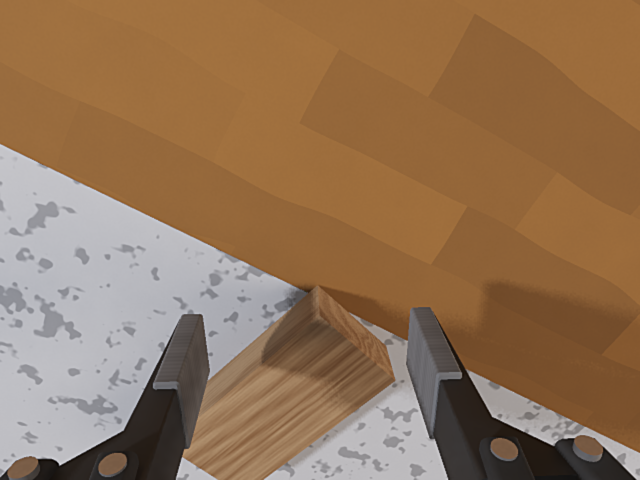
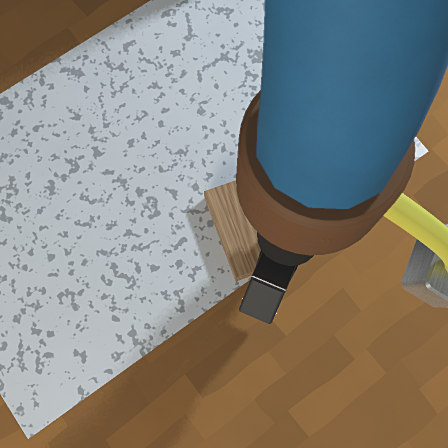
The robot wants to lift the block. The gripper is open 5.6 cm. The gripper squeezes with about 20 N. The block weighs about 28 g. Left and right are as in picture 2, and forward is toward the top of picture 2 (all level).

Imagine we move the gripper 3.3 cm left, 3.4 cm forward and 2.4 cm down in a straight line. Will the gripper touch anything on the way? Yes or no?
Yes
